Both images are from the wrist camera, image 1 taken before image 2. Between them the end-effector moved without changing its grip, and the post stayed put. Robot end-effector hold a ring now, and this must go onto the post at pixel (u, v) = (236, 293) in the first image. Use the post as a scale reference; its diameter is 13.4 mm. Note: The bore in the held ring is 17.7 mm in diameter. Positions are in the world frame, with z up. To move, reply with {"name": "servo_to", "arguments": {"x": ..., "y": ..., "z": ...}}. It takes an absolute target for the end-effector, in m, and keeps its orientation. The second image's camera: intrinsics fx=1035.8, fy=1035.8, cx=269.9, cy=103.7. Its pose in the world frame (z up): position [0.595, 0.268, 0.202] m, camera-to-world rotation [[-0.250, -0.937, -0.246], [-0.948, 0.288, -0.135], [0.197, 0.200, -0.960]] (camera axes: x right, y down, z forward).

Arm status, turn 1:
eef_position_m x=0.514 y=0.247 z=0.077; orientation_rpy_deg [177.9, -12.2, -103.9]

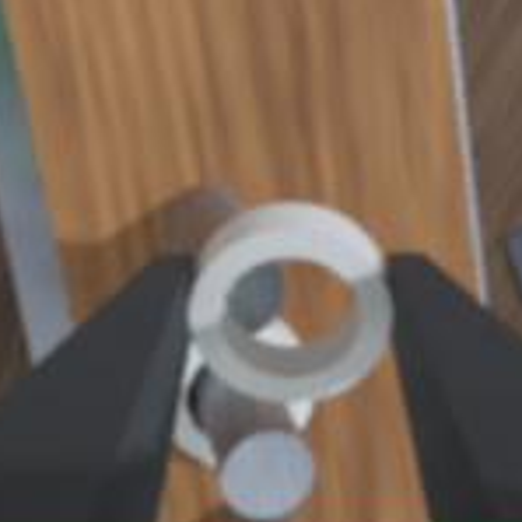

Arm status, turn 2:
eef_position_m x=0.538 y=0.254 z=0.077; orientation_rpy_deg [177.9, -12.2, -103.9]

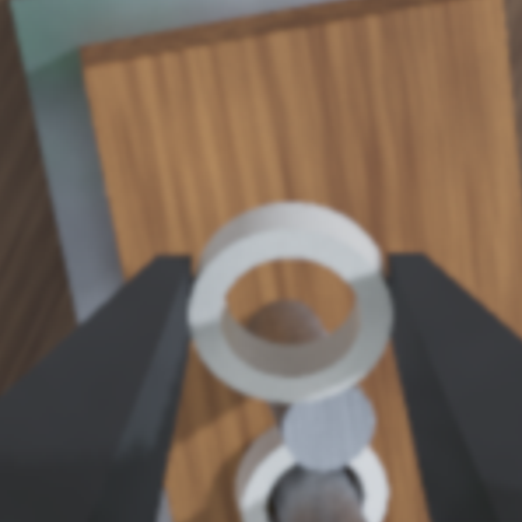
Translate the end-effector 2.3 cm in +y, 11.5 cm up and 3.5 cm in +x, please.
{"name": "servo_to", "arguments": {"x": 0.573, "y": 0.277, "z": 0.192}}
